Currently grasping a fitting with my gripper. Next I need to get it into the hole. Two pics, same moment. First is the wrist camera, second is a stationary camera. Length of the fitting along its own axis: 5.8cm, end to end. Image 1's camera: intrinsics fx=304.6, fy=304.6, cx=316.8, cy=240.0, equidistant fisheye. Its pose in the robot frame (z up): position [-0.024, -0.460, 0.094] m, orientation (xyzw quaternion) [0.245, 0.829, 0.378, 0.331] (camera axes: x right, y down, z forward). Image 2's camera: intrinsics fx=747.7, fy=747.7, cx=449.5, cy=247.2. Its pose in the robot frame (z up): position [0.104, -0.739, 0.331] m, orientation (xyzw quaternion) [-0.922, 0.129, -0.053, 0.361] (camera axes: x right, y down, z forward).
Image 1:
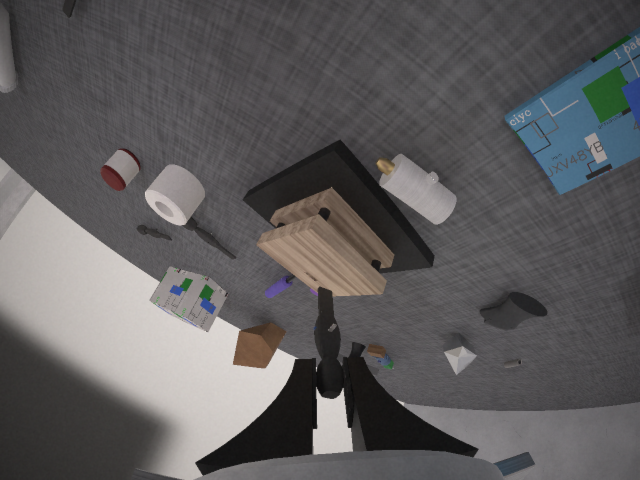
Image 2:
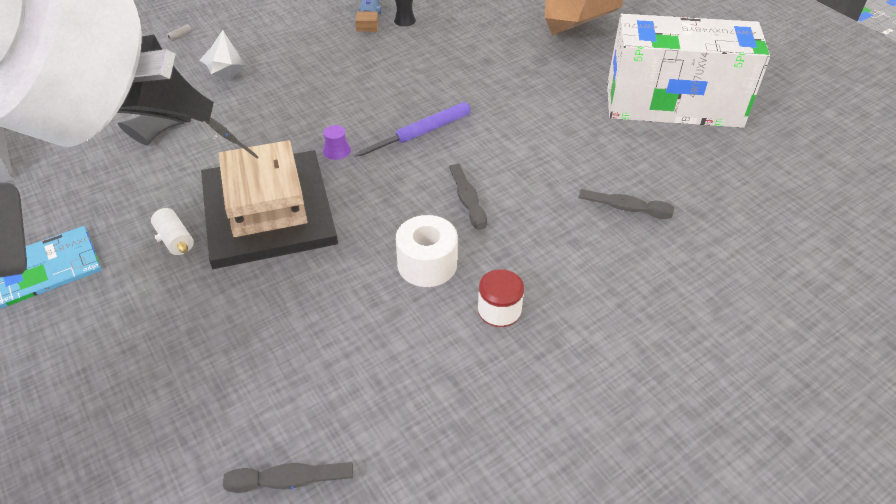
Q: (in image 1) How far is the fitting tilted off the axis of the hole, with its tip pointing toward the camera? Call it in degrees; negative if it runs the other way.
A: -29.1
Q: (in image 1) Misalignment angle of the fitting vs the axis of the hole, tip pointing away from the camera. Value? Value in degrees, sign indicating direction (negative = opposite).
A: 29.1
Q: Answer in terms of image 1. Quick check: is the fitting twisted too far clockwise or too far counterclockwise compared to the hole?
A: counterclockwise
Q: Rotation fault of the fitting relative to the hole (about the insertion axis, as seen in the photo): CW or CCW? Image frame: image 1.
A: CCW
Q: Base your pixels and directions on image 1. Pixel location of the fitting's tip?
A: [324, 289]
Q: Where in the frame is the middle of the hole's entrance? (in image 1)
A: [311, 277]
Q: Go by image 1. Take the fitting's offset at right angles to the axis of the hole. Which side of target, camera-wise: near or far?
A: Near.
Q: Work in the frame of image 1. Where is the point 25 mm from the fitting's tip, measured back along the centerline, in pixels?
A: [327, 327]
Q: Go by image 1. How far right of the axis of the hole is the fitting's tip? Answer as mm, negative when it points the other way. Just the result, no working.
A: 8.9
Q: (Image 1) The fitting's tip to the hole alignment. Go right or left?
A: Left
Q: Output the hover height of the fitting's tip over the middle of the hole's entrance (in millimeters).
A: 6.2
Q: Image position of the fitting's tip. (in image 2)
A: [255, 155]
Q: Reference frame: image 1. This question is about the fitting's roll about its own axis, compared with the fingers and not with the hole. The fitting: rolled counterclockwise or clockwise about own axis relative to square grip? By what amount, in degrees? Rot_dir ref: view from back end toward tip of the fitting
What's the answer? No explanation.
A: 27.5° clockwise
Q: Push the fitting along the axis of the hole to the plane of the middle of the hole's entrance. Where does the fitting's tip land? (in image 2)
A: [257, 163]
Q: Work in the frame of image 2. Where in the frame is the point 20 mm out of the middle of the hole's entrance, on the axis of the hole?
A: [270, 137]
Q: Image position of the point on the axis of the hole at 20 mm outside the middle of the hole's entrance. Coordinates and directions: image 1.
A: [296, 310]
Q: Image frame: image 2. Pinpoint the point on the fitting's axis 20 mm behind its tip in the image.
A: [231, 137]
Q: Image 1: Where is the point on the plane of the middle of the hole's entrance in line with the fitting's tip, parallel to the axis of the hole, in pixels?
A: [329, 278]
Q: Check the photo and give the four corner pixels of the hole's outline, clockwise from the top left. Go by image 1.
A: [304, 272], [307, 272], [318, 281], [315, 281]
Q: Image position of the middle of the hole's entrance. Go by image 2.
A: [276, 163]
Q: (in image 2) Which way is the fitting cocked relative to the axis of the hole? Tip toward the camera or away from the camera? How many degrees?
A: 2.4° away
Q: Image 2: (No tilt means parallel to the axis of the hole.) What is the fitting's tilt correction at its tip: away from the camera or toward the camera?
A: The tip needs 2.4° toward the camera.
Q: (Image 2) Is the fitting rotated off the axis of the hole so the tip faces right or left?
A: Right
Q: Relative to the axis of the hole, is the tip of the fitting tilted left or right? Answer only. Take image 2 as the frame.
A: Right
